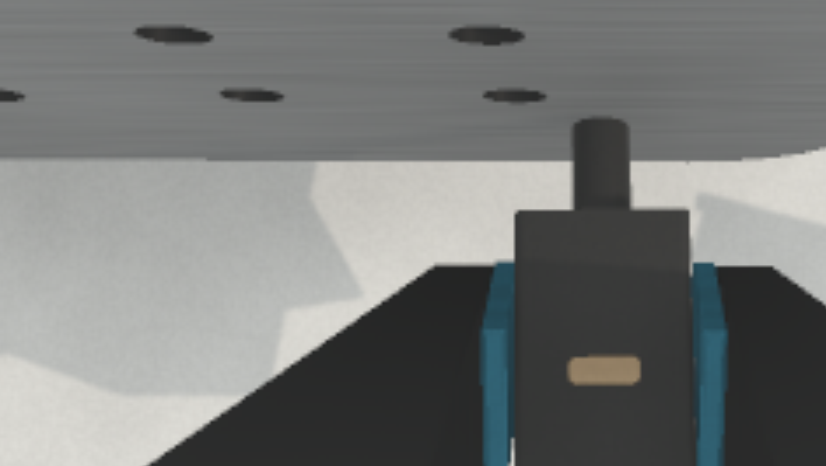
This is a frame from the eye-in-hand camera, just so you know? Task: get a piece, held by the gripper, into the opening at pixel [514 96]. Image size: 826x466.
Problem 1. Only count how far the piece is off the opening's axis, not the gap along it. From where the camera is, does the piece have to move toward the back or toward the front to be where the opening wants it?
front

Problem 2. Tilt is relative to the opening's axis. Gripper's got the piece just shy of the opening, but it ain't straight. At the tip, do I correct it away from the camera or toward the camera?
Toward

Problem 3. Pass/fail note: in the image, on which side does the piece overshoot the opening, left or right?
Right

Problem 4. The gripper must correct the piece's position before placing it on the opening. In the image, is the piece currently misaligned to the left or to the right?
To the right

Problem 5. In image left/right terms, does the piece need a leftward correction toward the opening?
Yes
